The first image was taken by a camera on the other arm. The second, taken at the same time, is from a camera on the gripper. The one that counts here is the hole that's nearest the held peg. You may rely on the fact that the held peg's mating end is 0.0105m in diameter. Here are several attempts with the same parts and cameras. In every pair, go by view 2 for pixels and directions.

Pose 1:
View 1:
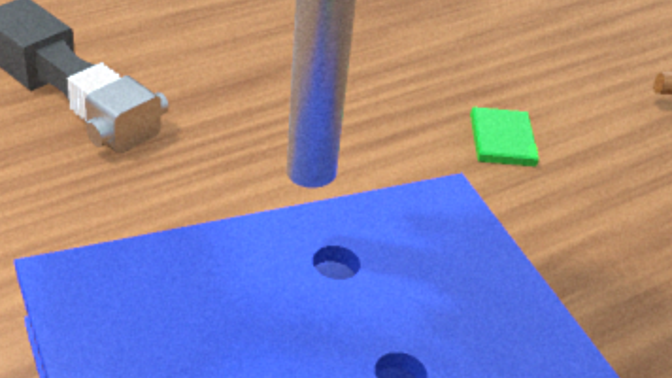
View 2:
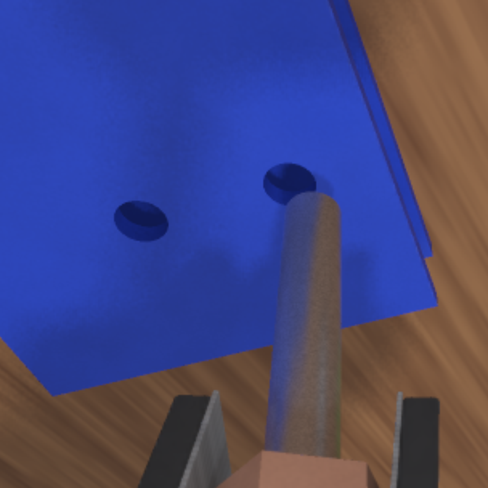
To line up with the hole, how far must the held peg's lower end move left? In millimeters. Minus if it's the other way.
4.8
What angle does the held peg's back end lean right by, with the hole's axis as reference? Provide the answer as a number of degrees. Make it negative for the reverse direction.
0
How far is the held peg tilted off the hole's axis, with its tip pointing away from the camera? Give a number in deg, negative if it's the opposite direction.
4
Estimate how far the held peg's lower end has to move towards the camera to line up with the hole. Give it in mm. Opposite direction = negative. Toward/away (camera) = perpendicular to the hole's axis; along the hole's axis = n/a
-8.3

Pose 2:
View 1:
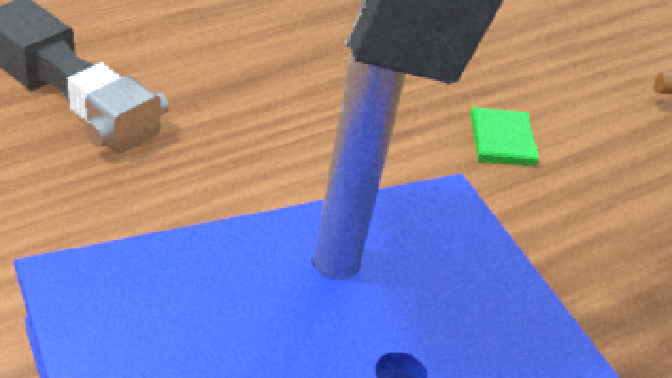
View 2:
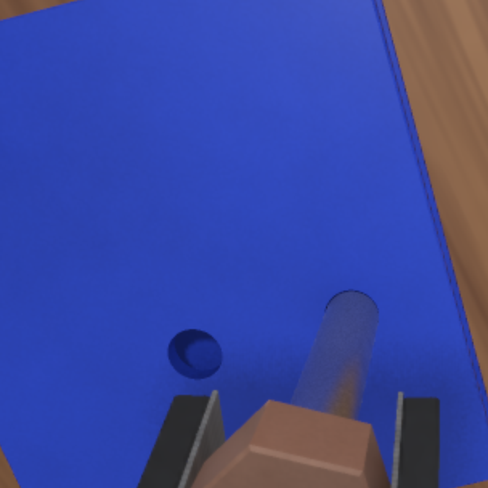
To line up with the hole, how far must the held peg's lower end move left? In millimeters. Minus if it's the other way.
0.1
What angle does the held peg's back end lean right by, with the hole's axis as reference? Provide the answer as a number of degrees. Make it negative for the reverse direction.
0
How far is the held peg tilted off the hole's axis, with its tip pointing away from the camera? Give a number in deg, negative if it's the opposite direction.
0
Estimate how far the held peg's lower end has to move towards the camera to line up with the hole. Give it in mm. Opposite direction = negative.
0.0
